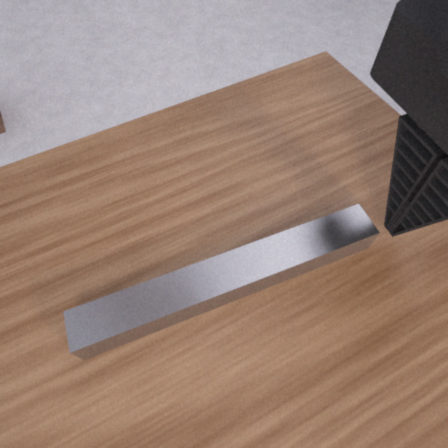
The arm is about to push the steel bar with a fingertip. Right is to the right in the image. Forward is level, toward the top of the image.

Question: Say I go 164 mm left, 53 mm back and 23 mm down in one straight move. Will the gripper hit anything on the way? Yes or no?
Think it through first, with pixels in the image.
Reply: Path of the gripper's tip: (396, 227) to (146, 317)
Height above the table: 14 mm to -9 mm
After 10 mm, a finger hits the steel bar at (379, 232).
Answer: Yes
